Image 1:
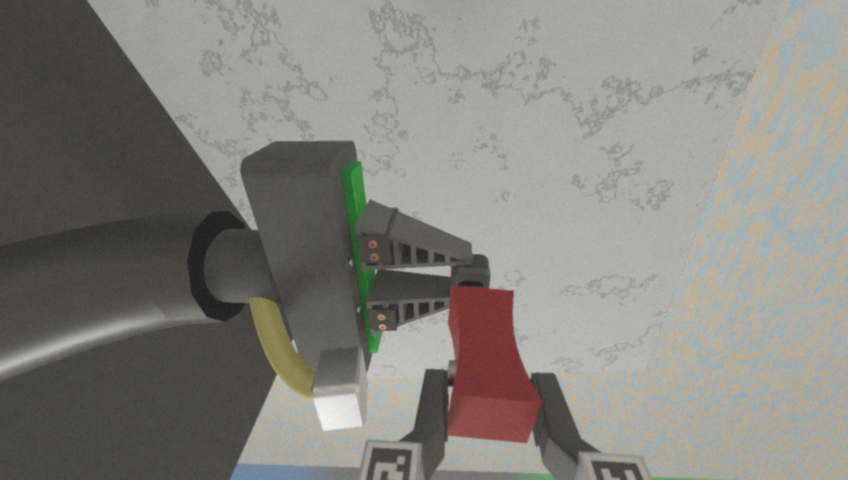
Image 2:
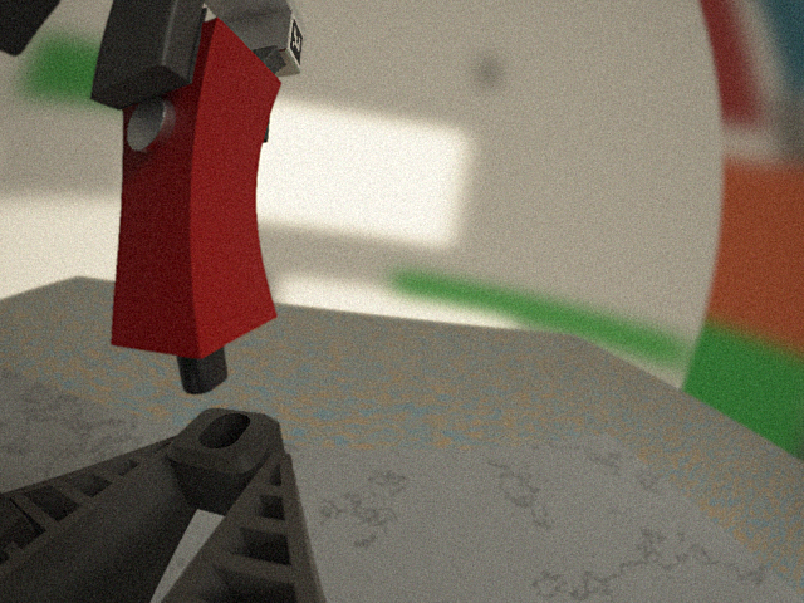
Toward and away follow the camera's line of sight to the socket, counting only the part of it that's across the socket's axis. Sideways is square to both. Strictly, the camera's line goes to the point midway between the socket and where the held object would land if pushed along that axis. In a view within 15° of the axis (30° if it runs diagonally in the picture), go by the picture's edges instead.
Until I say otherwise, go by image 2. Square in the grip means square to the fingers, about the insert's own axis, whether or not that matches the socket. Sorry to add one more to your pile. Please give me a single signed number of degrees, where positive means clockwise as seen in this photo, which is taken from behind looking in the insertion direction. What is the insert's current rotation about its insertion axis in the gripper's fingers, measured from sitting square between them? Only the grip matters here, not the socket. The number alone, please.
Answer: 6
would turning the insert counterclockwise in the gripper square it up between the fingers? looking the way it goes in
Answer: yes
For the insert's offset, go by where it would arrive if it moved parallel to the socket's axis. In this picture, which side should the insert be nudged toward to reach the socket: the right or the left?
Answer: It should be nudged toward the right.
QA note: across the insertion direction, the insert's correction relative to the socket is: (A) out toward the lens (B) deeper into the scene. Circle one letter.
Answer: A
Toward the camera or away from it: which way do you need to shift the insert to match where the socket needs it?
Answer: Toward
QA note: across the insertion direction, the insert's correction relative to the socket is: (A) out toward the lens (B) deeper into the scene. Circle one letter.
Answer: A
